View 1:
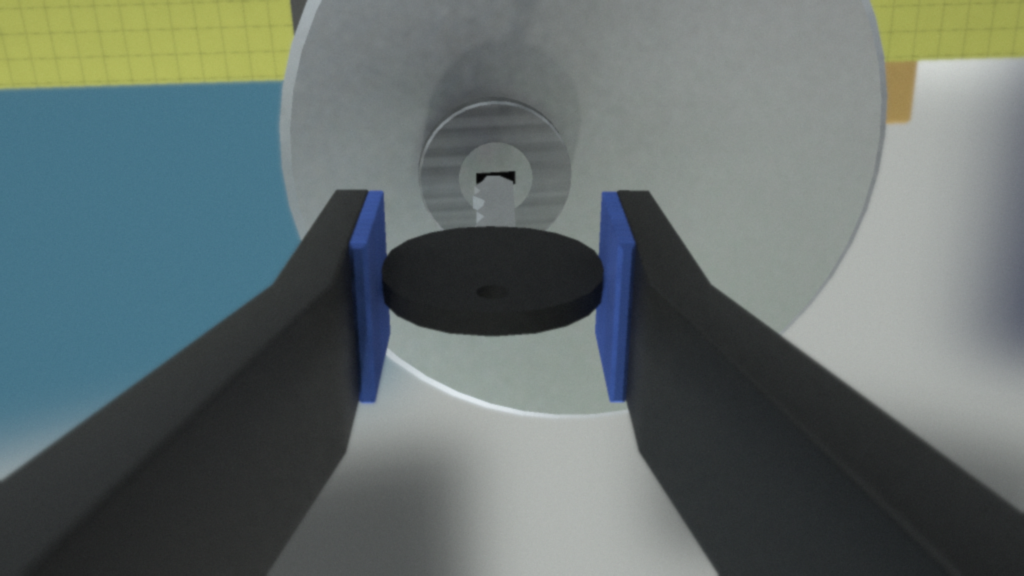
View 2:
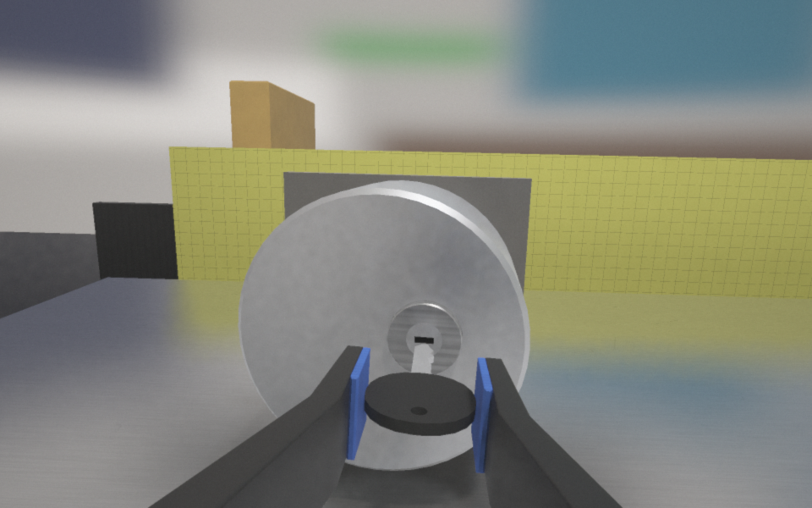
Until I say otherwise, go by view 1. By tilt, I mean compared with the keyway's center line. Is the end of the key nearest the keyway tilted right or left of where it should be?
right
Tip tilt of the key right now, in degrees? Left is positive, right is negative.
-5°
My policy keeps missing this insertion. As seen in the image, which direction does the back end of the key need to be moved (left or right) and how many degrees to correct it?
Right, 5 degrees
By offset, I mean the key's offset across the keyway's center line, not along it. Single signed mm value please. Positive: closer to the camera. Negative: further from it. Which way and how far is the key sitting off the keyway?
0.8
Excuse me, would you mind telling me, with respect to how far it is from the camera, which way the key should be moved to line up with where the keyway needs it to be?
Farther from the camera
